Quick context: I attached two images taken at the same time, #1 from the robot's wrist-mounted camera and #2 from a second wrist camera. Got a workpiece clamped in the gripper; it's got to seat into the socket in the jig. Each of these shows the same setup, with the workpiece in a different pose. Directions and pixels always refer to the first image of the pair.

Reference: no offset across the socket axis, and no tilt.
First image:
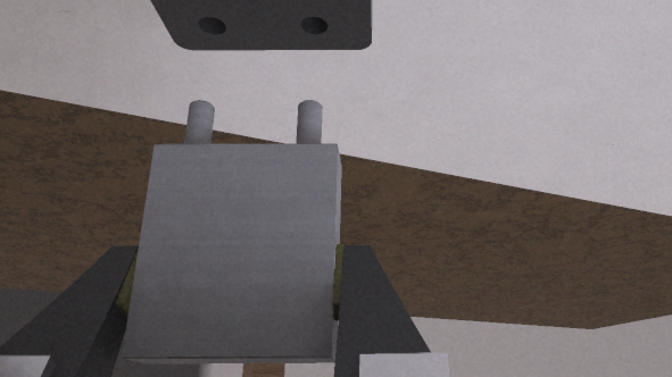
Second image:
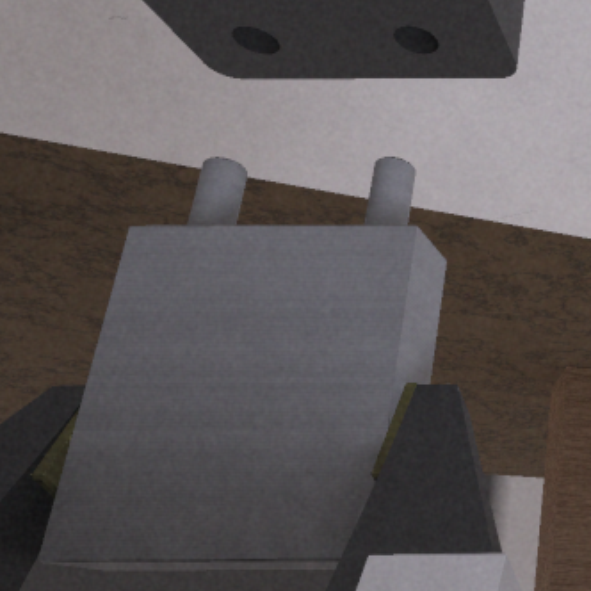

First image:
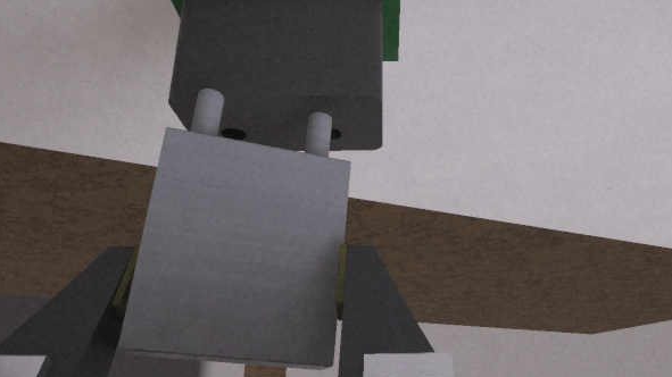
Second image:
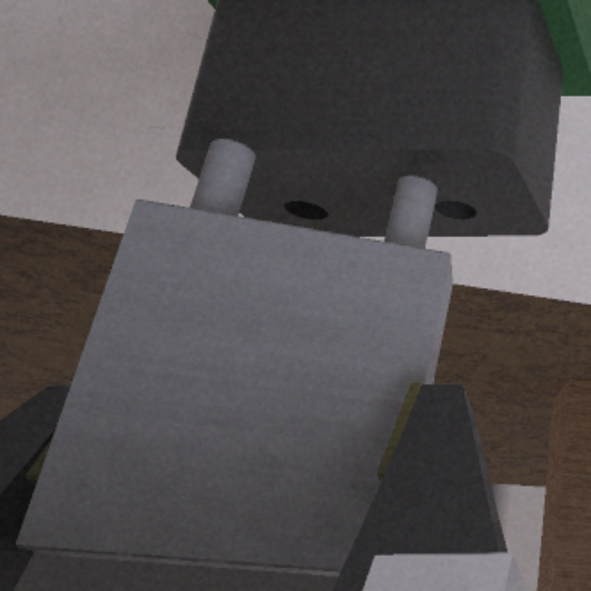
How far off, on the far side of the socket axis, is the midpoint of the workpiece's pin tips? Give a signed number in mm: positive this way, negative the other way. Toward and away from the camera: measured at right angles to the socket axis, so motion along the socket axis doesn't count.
-19.8
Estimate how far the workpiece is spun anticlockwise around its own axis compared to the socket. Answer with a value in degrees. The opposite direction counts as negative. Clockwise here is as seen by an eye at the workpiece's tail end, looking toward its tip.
-17.7
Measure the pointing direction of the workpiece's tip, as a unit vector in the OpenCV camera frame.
[0.06, -0.94, 0.34]

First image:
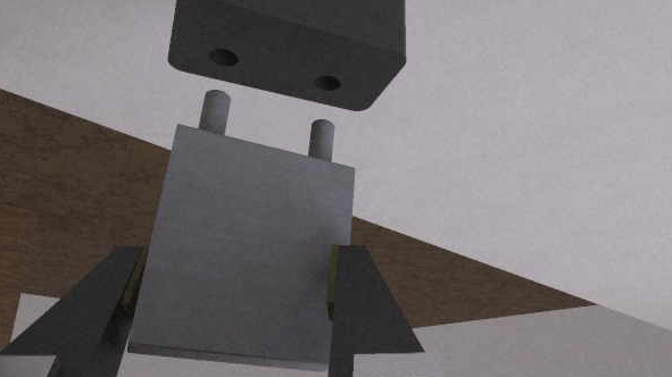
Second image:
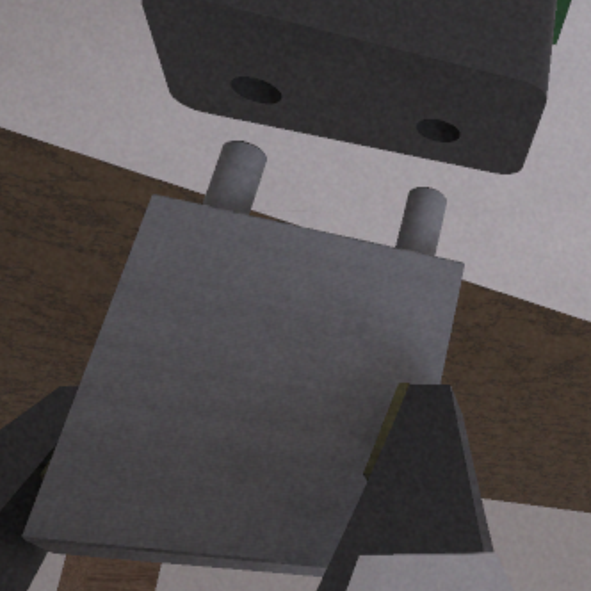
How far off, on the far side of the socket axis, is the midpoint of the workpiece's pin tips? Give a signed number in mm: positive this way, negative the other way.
+2.4
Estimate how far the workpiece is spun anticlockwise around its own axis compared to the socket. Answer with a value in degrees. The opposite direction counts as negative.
+0.6
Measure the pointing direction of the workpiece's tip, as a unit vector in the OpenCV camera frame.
[0.04, -0.92, 0.39]

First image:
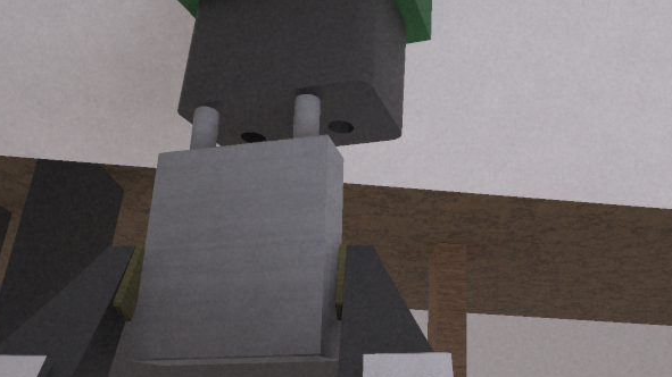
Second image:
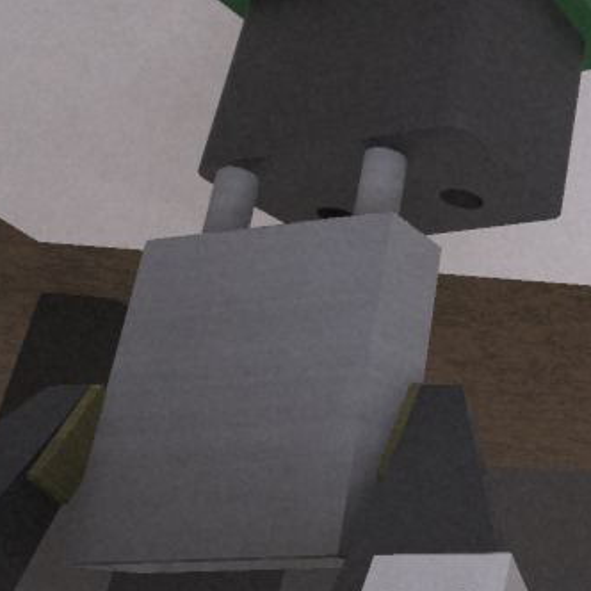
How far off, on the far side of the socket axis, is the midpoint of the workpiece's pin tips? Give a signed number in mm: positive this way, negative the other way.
-14.4
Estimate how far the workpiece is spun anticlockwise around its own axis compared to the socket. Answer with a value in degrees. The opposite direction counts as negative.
-6.3
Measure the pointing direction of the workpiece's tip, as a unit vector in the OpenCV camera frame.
[-0.01, -0.94, 0.34]
